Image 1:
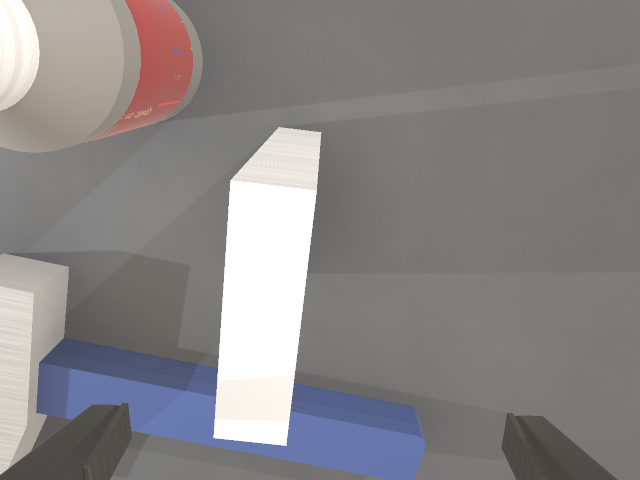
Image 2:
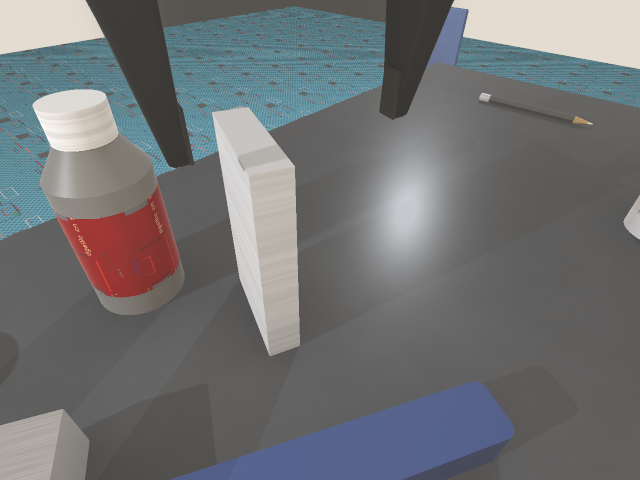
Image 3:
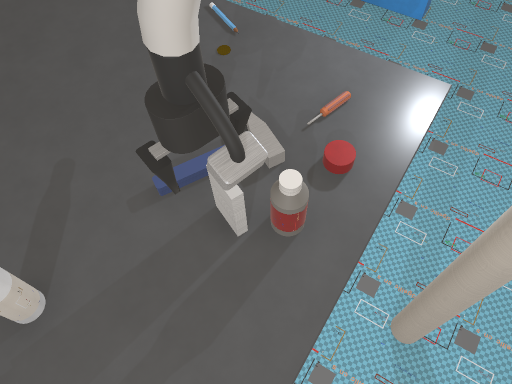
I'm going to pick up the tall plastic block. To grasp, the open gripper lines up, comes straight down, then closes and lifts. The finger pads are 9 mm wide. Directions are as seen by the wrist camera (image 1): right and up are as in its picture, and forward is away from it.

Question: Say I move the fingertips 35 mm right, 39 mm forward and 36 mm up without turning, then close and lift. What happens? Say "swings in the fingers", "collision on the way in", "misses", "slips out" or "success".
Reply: collision on the way in
